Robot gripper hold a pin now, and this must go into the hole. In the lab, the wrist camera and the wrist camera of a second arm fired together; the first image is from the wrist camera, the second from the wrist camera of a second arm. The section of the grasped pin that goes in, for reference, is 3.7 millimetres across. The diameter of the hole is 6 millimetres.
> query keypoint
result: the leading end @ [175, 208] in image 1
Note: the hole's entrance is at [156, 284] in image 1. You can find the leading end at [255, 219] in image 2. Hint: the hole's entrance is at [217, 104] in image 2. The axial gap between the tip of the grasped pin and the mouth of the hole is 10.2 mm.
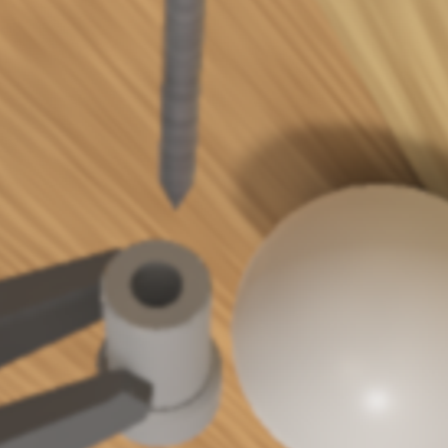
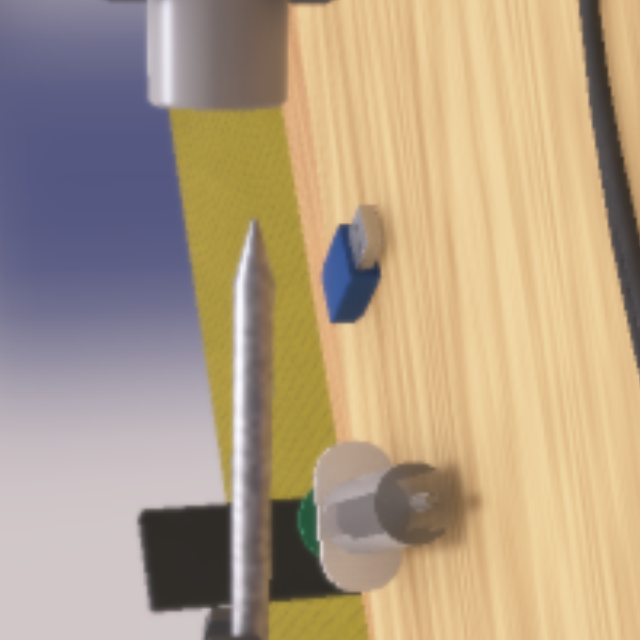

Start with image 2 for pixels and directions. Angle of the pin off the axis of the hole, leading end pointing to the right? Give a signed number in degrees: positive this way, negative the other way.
0
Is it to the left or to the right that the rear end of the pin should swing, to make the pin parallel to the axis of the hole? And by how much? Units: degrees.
0 deg
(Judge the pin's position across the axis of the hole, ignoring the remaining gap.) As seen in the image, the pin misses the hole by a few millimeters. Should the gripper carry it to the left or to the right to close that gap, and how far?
To the left, 3 mm
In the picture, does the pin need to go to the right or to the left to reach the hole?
It needs to go to the left.
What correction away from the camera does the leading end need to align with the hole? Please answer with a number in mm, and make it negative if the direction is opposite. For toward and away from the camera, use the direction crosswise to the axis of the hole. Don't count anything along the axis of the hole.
-2
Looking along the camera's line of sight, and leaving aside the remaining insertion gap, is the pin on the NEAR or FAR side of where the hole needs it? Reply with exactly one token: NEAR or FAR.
FAR
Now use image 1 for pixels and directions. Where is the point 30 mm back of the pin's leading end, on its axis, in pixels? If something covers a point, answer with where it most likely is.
[183, 25]
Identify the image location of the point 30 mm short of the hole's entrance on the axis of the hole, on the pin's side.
[151, 123]
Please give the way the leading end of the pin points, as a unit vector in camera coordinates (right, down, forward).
[-0.05, 0.35, 0.93]
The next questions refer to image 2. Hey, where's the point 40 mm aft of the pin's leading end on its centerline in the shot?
[250, 624]
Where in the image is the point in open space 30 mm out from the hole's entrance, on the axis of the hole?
[216, 437]
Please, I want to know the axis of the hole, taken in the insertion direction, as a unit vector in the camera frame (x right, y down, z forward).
[0.01, -0.93, -0.36]
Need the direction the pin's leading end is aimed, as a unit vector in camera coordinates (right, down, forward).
[0.01, -0.92, -0.39]
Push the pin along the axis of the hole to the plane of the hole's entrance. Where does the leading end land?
[256, 102]
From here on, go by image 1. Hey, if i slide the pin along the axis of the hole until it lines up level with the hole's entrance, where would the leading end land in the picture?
[175, 258]
